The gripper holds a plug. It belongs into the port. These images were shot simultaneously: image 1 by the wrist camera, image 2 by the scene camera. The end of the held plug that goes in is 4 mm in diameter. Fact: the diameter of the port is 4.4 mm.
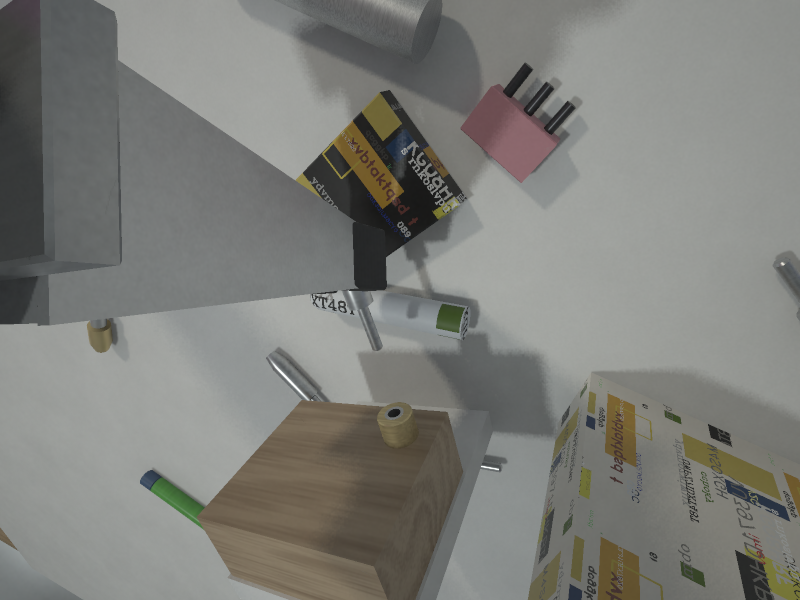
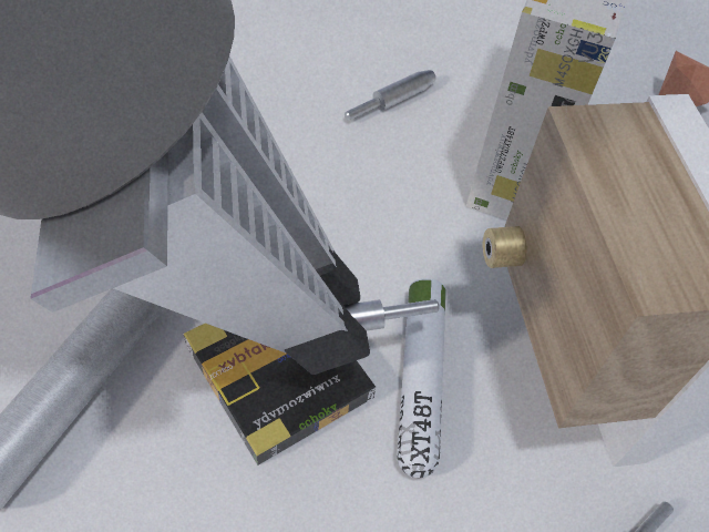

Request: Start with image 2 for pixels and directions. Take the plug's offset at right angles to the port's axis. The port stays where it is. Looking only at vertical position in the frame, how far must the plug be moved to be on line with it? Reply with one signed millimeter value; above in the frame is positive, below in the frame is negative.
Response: +16.2 mm

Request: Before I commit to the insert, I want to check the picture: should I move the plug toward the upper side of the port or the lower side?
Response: Move it toward the upper side in the picture.

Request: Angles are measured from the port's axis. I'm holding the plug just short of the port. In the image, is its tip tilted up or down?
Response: Up

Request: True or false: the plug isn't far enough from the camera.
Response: False

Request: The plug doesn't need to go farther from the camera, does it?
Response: No, it doesn't.

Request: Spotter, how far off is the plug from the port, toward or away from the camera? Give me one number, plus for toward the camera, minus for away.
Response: -7.5 mm

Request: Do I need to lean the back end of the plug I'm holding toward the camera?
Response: No.

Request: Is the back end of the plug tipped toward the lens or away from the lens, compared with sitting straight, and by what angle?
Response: Toward the lens, 2°
